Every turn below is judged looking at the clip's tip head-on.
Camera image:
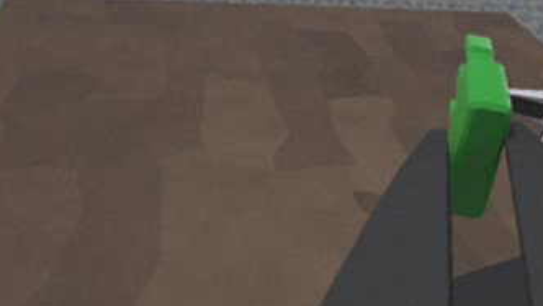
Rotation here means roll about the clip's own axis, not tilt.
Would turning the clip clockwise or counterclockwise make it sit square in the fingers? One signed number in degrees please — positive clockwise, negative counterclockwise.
+18.3

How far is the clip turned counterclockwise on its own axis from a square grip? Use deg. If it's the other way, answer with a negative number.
+18.3
